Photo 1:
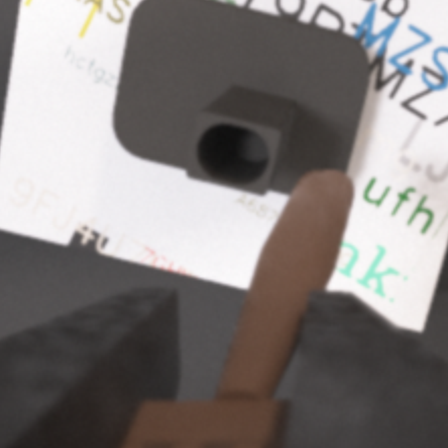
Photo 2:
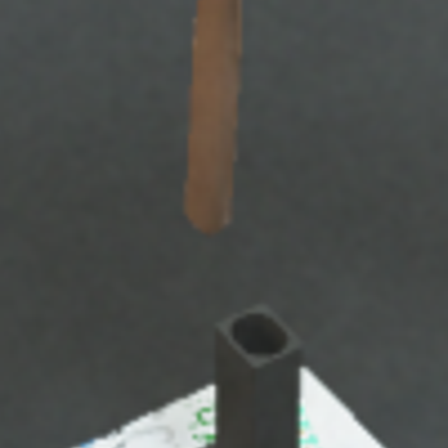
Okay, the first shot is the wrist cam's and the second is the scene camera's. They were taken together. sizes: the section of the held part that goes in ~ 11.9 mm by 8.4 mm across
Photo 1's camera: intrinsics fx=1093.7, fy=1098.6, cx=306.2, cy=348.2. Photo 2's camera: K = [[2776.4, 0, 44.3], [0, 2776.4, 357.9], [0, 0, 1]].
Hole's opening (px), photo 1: (232, 154)
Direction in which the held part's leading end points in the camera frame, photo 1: [0.09, -0.32, 0.94]

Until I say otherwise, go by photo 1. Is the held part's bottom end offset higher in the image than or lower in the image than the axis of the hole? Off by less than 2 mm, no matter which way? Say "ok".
Lower

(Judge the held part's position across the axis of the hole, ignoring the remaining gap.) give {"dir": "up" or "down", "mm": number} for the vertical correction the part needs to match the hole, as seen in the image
{"dir": "up", "mm": 4}

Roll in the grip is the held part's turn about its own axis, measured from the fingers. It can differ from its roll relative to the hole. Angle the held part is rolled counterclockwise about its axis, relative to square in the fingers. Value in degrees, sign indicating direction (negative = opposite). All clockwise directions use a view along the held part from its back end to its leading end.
3.1
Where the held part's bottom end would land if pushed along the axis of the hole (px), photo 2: (207, 288)
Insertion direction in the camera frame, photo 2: [0.04, 0.71, 0.71]
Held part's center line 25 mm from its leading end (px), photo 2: (211, 151)
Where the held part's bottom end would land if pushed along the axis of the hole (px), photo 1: (329, 171)

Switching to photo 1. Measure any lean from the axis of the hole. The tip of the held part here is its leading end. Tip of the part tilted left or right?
Right

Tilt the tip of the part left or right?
Left
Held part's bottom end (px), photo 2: (207, 225)
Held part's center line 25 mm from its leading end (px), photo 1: (316, 214)
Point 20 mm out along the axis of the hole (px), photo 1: (221, 168)

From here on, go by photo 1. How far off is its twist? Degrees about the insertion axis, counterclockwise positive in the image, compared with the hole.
+16.3
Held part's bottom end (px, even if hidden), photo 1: (326, 188)
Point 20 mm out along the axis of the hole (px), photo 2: (260, 276)
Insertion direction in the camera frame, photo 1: [0.04, -0.31, 0.95]

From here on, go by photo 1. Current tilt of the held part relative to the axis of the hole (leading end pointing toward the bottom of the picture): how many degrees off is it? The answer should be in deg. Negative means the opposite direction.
-0.4

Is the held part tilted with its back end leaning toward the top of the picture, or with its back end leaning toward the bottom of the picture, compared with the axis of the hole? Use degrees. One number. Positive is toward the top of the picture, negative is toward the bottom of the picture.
-0.4
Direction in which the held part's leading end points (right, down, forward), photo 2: [0.00, 0.69, 0.73]
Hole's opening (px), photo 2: (259, 334)

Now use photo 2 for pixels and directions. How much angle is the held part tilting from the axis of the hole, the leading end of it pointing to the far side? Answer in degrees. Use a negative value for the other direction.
1.5

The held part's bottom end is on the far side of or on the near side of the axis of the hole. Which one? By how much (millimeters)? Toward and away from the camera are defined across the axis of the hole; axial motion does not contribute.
17 mm to the far side

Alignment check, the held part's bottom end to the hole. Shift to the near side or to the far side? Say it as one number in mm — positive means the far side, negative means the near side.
-17
